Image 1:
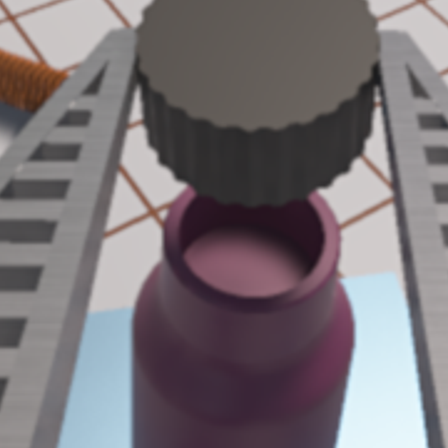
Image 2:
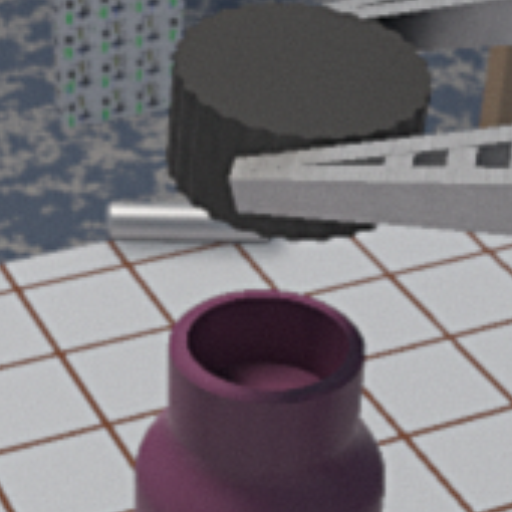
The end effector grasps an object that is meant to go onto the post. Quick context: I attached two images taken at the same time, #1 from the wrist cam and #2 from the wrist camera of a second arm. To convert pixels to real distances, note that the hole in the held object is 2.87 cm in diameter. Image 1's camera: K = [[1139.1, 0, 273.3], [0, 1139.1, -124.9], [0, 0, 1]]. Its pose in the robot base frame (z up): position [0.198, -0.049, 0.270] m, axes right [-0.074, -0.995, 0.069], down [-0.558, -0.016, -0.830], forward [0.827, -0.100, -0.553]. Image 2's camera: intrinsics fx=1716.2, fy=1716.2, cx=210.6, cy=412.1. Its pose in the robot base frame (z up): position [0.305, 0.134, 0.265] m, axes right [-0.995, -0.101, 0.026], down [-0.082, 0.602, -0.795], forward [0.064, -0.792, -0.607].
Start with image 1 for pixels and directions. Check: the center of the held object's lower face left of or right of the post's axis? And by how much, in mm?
left, 1 mm

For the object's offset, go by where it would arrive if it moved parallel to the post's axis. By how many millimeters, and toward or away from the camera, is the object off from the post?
2 mm toward the camera.

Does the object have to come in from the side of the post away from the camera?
No

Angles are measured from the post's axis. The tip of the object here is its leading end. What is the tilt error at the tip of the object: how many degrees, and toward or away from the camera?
4° away from the camera

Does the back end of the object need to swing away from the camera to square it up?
Yes

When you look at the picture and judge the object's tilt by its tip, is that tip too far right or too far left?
The tip is too far right.

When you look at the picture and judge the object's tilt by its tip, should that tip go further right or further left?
The tip should go further left.
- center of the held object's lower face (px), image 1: [258, 109]
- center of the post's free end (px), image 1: [252, 232]
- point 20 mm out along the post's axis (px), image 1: [260, 142]
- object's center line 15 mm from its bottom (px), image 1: [257, 33]
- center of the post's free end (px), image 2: [267, 341]
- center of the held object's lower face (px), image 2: [289, 168]
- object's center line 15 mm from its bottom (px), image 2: [303, 67]
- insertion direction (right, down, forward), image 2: [-0.03, 0.79, 0.61]
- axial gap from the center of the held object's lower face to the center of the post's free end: 28 mm
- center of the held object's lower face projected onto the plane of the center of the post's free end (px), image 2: [278, 345]
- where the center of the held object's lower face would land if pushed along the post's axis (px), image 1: [247, 241]

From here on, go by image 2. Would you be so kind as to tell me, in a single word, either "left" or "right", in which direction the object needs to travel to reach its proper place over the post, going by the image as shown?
left
